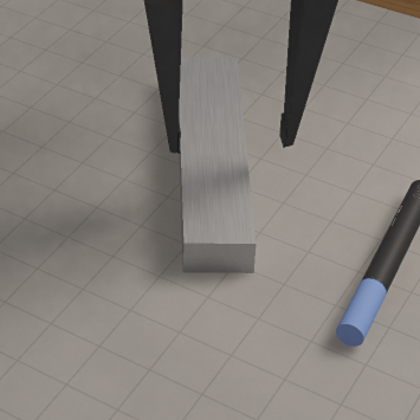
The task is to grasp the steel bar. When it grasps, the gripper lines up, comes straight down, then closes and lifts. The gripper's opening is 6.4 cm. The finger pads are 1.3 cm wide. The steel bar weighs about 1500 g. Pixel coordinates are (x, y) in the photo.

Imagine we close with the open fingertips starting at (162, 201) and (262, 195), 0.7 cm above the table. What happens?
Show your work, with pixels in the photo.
Way in: clear.
The fingers overlap it by 1.7 cm from their tips.
Width at the pads: 4.3 cm
Once gripped, the pads press on it about 5° from head-on.
Weight: about 1500 g
Center of mass: (212, 155), 3.8 cm horizontally from the middle of where it's gripped
That's more twist than the pads can resist.
Answer: It swings in the fingers, since they grip too far from its center of mass.
